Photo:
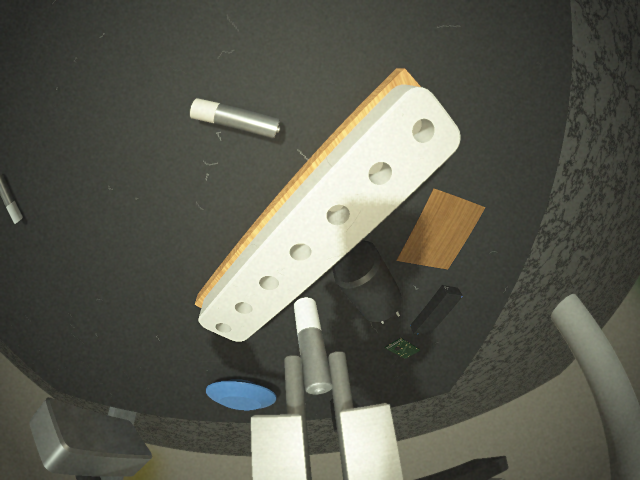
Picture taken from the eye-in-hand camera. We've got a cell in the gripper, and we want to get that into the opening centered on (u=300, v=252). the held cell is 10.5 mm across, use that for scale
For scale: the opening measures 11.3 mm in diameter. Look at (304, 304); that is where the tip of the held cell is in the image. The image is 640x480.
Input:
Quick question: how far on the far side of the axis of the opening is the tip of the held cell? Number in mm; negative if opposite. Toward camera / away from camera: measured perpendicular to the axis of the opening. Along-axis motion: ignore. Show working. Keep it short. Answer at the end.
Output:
Leading end at (304, 304), opening at (300, 252)
Gap along the axis ≈ 24.9 mm
Pushed straight in, it lands at (302, 270)
Its miss has a component of 17.9 px away from the camera
Scale that way ≈ 1.46 px/mm
Offset = 17.9 / 1.46 = 12.3 mm
So: 12.3
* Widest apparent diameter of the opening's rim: 22 px
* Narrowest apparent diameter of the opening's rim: 17 px
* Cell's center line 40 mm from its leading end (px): (317, 380)
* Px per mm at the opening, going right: 1.9
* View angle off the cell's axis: 49°
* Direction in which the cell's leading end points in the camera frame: [-0.15, -0.55, 0.82]
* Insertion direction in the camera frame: [-0.08, -0.56, 0.82]
